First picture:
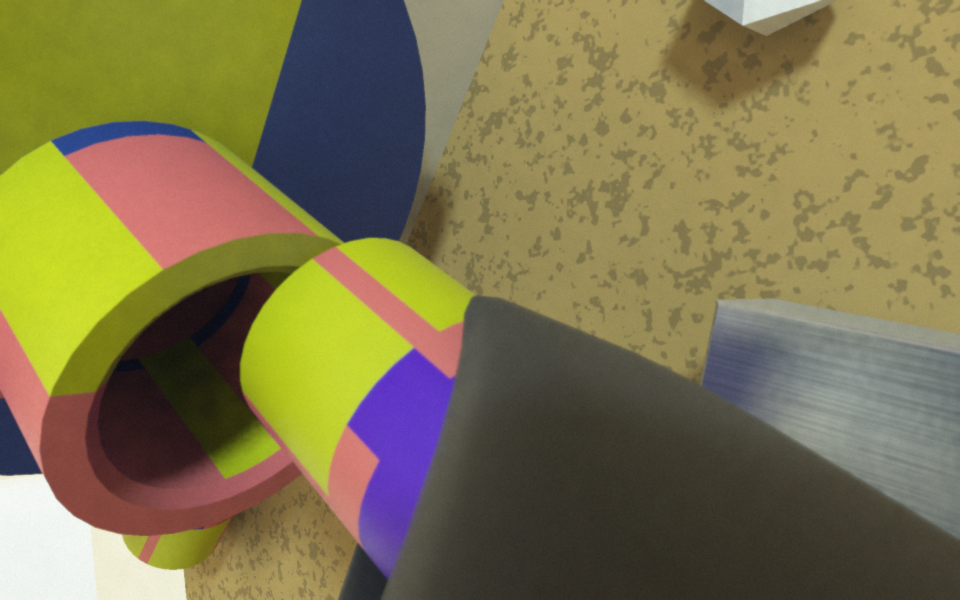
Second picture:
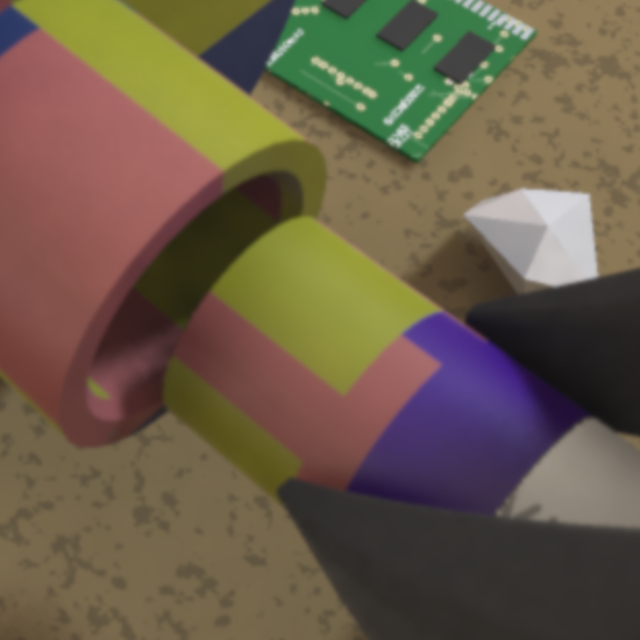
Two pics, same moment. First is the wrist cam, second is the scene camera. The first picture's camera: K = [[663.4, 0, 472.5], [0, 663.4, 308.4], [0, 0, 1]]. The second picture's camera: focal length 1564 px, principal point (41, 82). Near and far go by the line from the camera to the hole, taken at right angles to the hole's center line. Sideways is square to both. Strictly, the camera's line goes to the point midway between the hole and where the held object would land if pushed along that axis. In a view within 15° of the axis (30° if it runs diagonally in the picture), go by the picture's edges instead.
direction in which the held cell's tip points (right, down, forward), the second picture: [-0.69, -0.51, 0.51]
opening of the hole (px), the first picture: (245, 393)
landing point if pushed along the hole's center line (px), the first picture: (342, 335)
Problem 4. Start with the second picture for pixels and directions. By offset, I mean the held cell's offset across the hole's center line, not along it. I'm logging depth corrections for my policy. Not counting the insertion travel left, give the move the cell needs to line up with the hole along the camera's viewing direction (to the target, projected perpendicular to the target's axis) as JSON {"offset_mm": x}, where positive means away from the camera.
{"offset_mm": -15.8}
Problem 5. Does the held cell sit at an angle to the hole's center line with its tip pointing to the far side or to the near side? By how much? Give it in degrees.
1° to the far side
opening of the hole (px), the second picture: (198, 297)
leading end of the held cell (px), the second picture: (243, 315)
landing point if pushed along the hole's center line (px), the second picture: (239, 312)
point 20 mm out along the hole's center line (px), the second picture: (318, 398)
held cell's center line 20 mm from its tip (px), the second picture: (360, 406)
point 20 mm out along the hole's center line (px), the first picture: (326, 489)
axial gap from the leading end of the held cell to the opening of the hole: 0.7 mm
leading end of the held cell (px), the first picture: (345, 337)
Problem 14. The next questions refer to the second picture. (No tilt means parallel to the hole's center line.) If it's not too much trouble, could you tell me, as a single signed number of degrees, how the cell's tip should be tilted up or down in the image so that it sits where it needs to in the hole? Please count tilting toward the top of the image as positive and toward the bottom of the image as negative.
+2°
